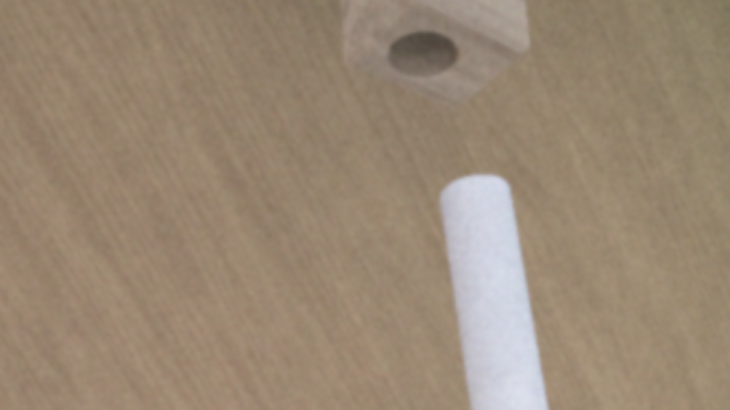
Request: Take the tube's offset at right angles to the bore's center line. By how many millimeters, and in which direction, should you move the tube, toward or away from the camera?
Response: 3.3 mm toward the camera
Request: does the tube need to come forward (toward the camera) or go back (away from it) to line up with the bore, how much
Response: forward, 3.3 mm
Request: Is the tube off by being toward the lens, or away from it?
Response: Away from the lens, 3.3 mm.
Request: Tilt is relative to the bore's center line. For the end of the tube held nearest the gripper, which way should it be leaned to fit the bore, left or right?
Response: left
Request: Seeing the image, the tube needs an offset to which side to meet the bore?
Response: The left
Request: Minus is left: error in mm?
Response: 8.1 mm
